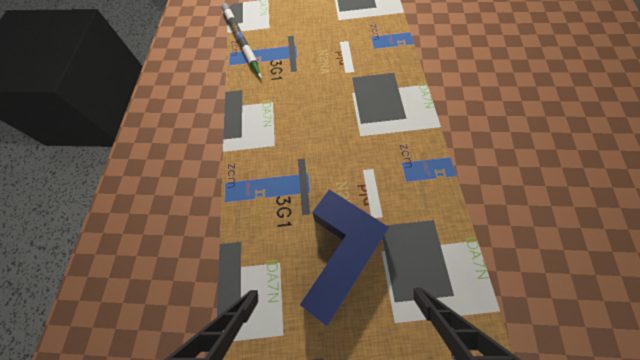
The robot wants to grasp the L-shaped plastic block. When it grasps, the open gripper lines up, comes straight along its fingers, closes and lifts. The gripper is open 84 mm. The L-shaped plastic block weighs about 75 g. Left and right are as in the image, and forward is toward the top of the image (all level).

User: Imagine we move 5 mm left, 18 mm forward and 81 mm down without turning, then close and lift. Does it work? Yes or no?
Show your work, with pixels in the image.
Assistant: Open fingertips: [277, 277] and [380, 275]
Their height above the table: 9 mm
Way in: clear.
The fingers overlap it by 21 mm from their tips.
Width at the pads: 42 mm
Once gripped, the pads press on it about 10° from head-on.
Weight: about 75 g
Center of mass: [343, 251]
The pads can hold that.
Answer: Yes
